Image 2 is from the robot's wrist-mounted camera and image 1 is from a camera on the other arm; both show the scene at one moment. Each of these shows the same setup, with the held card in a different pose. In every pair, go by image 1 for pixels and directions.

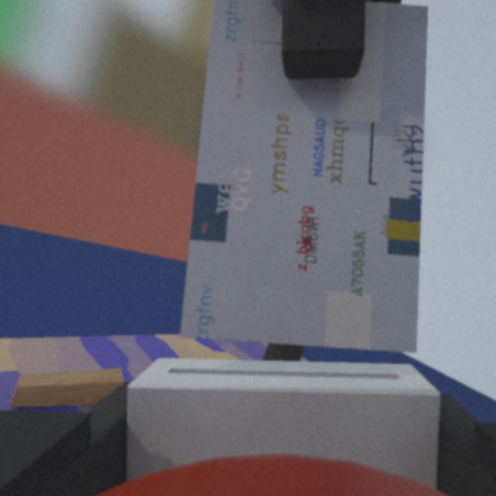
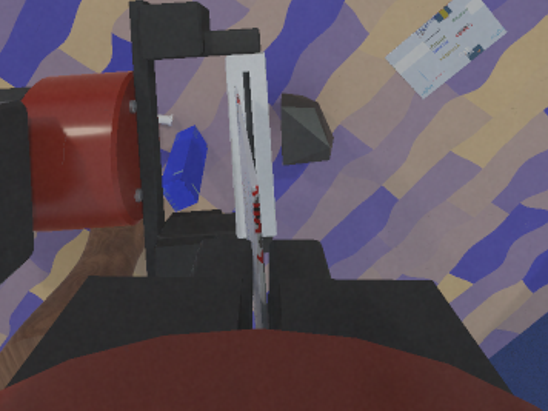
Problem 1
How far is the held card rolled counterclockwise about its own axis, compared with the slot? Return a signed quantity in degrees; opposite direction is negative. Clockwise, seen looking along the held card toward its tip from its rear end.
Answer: 0.6
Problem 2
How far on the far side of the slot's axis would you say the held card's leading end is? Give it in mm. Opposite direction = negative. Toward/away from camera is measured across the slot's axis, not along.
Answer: -3
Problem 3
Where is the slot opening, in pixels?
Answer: x=284, y=373
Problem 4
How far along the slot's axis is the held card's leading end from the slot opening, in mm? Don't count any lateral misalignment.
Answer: 8 mm

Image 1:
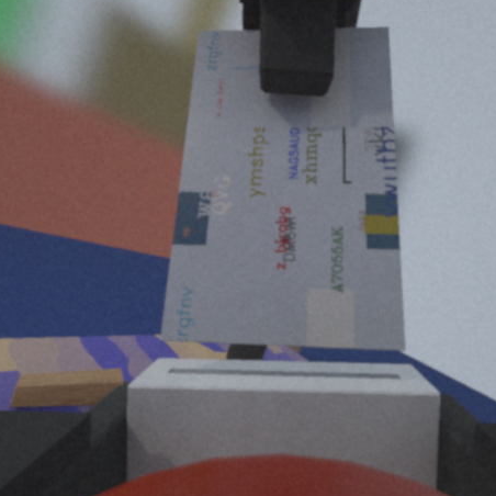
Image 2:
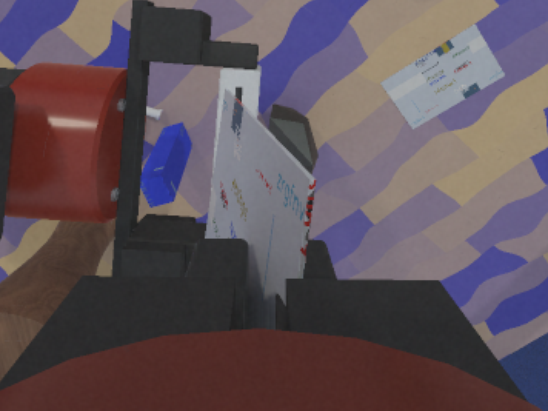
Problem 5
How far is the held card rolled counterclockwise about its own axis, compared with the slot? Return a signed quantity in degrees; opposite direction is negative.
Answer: -3.2
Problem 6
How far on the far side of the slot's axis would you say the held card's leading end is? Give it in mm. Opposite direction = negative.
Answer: -5
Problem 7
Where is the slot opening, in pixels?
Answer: x=284, y=373
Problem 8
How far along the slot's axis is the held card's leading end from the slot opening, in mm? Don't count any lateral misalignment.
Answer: 9 mm

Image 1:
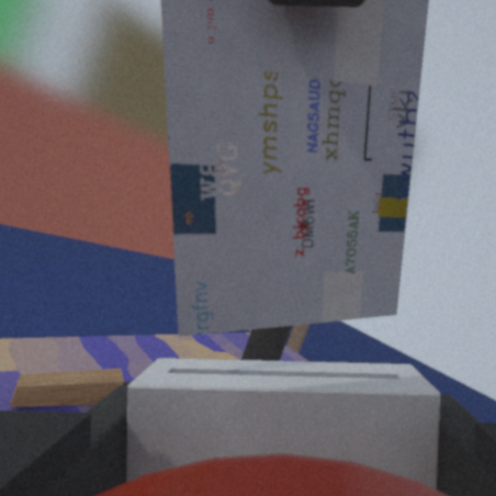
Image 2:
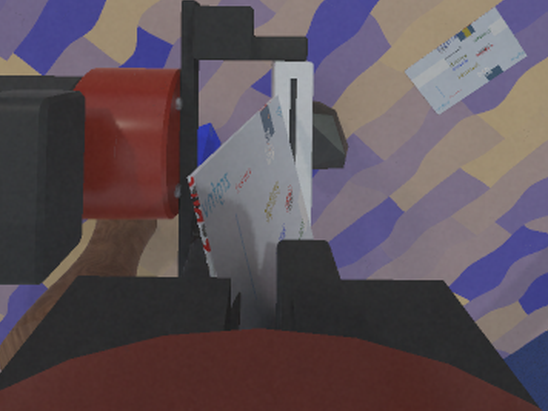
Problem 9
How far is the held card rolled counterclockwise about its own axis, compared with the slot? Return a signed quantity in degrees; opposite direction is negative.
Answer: 15.0
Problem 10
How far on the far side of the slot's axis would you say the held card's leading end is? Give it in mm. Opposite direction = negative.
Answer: 0
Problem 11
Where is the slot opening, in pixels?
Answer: x=284, y=373
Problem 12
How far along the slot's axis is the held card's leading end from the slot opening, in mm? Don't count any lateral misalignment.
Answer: 12 mm
